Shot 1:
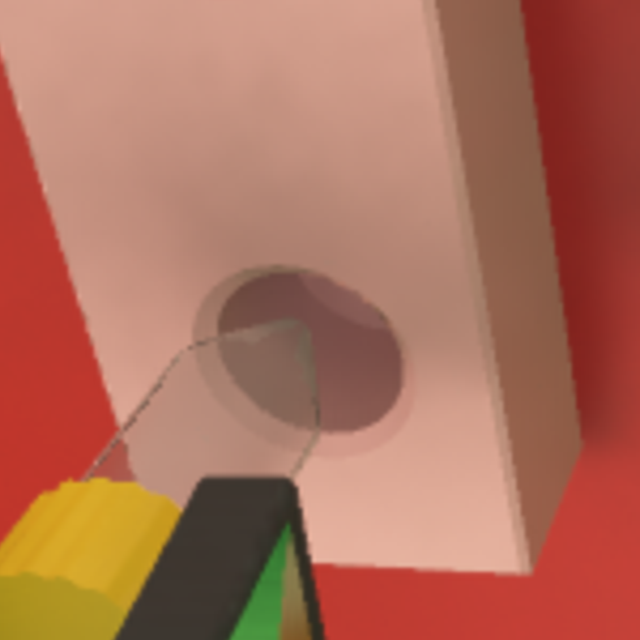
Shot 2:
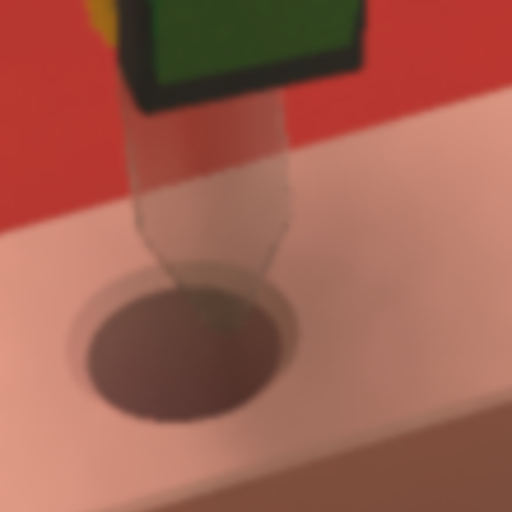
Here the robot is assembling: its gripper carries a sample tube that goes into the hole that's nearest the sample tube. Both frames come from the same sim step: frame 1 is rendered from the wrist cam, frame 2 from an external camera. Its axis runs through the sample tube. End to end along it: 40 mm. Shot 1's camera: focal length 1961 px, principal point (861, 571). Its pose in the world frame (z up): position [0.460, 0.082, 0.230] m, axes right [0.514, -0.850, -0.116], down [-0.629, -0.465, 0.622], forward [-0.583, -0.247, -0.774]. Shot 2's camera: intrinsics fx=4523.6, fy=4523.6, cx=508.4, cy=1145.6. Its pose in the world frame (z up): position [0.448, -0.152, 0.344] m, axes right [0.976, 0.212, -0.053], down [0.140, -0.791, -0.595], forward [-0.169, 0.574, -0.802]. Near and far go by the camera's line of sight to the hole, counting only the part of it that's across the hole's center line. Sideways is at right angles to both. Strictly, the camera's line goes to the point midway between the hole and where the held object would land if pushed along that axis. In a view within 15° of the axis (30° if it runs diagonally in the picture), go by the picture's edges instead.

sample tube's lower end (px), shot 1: (293, 334)
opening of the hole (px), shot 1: (304, 365)
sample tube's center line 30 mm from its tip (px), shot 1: (132, 567)
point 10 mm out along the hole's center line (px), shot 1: (259, 437)
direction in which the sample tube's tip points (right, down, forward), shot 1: [0.12, -0.60, 0.79]
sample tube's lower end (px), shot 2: (225, 319)
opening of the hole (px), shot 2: (182, 340)
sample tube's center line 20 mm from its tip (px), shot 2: (202, 112)
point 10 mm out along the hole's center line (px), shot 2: (167, 241)
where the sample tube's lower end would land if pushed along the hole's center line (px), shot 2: (226, 329)
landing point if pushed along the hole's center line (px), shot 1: (297, 327)
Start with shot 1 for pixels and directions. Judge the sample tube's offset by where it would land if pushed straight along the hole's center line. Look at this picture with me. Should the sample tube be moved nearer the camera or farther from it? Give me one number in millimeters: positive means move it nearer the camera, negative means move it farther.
-2.9 mm
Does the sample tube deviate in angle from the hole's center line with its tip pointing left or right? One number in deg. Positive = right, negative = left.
1
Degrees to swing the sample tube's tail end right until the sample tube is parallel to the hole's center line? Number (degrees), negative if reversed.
1
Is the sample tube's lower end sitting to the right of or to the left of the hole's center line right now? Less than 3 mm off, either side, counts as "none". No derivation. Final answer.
none
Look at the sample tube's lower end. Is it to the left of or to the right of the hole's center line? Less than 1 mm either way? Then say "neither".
left
